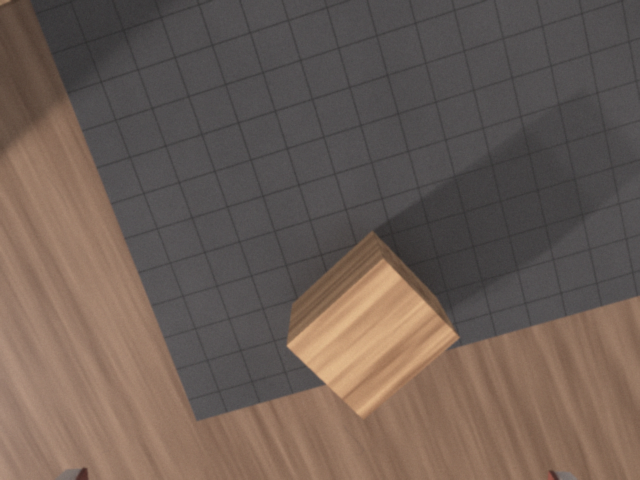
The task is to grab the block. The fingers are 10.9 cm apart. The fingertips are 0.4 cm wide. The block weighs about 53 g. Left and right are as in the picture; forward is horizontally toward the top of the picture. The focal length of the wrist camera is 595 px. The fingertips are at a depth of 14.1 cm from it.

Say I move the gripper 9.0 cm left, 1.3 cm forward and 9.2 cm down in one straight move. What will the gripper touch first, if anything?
Nothing

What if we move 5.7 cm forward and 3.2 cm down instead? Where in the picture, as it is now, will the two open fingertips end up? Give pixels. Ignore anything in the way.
(114, 215) and (522, 218)

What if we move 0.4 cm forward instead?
(86, 458) and (549, 461)

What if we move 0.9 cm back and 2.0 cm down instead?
(120, 460) and (518, 463)

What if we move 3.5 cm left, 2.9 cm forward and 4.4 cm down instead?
(17, 299) and (383, 301)
